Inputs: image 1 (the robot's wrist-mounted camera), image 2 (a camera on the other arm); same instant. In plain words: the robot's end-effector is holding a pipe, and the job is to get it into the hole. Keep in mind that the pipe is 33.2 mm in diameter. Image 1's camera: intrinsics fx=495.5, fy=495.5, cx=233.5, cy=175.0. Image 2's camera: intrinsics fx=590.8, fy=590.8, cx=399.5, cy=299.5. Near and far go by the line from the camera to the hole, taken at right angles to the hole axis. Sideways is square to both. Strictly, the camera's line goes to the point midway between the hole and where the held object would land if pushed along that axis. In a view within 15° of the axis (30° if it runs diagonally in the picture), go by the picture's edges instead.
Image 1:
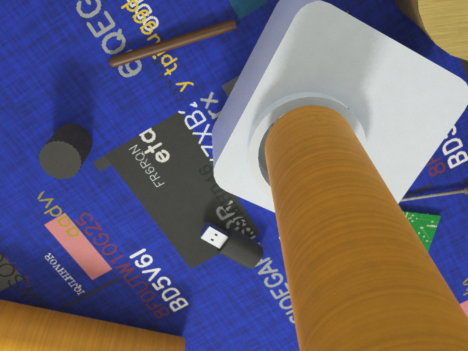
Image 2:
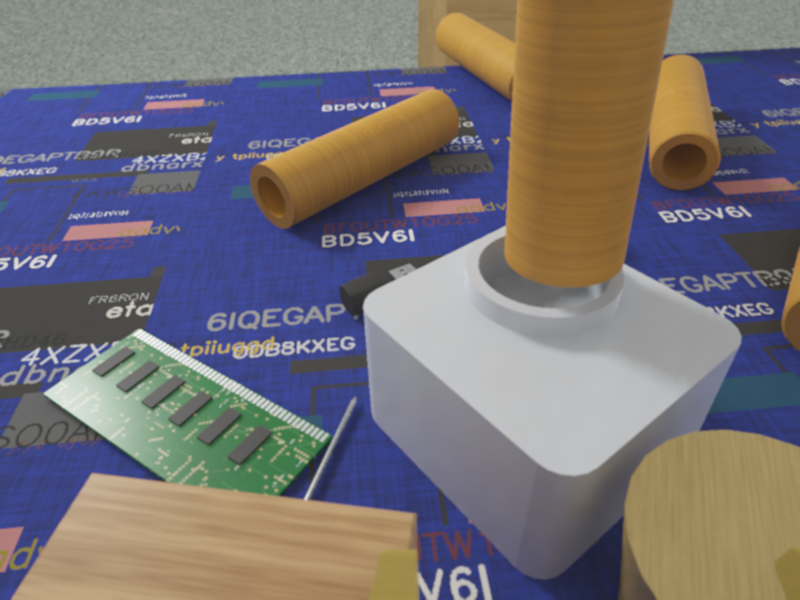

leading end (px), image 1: (309, 148)
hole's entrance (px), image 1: (307, 155)
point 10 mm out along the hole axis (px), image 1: (313, 165)
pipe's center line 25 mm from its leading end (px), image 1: (321, 179)
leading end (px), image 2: (563, 254)
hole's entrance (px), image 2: (543, 266)
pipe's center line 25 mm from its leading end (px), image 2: (572, 173)
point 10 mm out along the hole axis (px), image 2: (548, 238)
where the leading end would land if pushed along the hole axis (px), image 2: (560, 269)
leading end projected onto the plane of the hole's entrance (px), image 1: (306, 143)
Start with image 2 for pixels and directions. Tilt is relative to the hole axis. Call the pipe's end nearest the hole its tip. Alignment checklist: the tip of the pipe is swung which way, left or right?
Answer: right
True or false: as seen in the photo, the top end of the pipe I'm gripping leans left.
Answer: True
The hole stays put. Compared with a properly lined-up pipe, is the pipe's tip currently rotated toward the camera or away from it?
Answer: The tip is rotated 2.7° toward the camera.
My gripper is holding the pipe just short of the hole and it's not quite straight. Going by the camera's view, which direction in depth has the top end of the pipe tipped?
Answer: Away from the camera
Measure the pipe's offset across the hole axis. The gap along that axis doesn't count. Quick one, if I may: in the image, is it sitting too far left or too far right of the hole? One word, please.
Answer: right
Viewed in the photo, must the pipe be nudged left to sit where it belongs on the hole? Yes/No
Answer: Yes
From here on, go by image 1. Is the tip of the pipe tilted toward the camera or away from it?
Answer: toward
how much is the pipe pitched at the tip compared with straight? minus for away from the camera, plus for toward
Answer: +2.0°
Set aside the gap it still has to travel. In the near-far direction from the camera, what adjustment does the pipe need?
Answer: Move it farther from the camera.
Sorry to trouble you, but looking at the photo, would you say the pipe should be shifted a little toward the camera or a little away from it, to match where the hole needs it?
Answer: away
